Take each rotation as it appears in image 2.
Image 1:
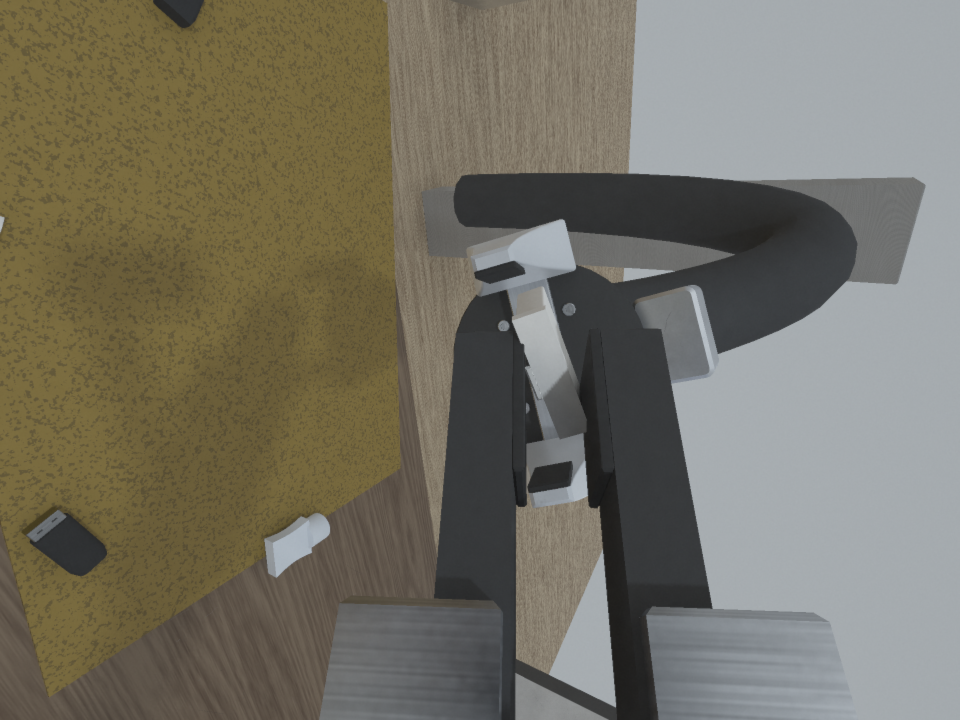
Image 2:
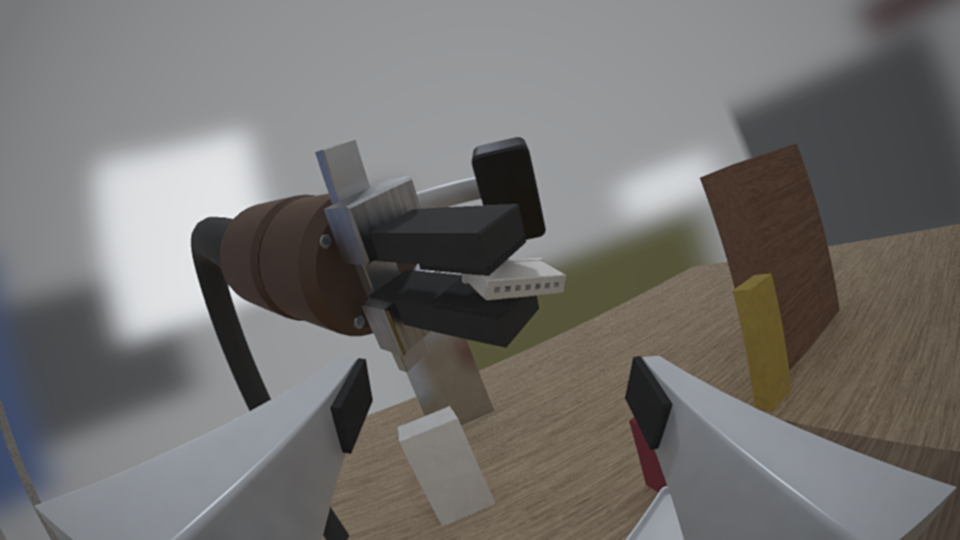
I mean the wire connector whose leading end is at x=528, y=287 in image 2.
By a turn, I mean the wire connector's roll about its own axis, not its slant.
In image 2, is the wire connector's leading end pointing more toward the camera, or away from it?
Toward

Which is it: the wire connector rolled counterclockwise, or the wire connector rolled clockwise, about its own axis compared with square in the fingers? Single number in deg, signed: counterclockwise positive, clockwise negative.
-19
